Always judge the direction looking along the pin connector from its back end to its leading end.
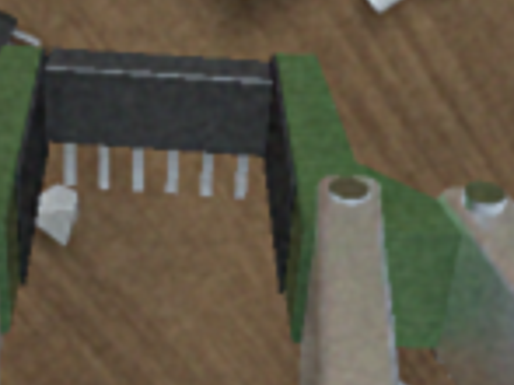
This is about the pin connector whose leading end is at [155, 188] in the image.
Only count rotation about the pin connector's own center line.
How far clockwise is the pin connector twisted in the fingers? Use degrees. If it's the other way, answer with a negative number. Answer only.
4
